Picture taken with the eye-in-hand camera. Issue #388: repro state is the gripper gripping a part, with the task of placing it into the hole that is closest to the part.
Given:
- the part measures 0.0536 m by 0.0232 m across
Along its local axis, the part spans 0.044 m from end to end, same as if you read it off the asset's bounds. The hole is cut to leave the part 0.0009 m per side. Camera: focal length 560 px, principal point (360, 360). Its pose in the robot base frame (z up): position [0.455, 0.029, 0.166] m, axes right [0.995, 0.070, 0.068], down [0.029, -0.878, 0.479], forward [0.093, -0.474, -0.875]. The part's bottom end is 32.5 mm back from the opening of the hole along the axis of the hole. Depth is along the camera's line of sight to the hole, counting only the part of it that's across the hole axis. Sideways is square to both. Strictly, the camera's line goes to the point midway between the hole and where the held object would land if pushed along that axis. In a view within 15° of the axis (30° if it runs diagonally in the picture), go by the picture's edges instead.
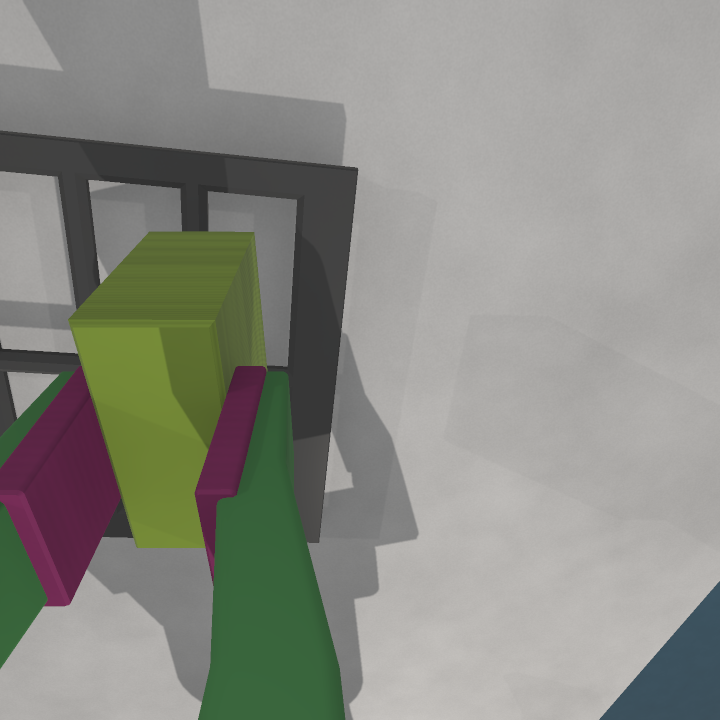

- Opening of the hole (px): (249, 290)
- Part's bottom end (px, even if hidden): (217, 334)
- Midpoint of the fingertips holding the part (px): (183, 419)
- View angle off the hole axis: 23°
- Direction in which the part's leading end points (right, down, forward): [-0.01, -0.53, 0.85]
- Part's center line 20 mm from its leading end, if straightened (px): (203, 375)
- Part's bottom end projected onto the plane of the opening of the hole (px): (234, 287)
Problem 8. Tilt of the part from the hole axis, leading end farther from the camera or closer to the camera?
Closer
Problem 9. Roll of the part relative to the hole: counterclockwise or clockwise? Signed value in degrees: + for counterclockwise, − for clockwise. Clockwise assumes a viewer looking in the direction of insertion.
6
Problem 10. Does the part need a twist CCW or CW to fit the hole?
It needs a 6° twist CW.
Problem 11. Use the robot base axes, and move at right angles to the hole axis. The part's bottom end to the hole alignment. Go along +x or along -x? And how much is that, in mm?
4.5 mm +x
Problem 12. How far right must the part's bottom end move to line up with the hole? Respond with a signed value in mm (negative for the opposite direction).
4.5
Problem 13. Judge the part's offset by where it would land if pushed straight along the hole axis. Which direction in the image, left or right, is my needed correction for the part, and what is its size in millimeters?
Right, 4.5 mm
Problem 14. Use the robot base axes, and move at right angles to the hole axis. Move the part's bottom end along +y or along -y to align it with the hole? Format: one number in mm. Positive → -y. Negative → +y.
0.7
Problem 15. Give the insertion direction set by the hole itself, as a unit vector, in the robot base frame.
[0.00, 0.00, -1.00]
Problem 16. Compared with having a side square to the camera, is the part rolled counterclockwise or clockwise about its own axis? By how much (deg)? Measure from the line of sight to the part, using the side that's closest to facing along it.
26° counterclockwise
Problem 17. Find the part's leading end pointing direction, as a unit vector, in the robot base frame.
[0.05, 0.06, -1.00]
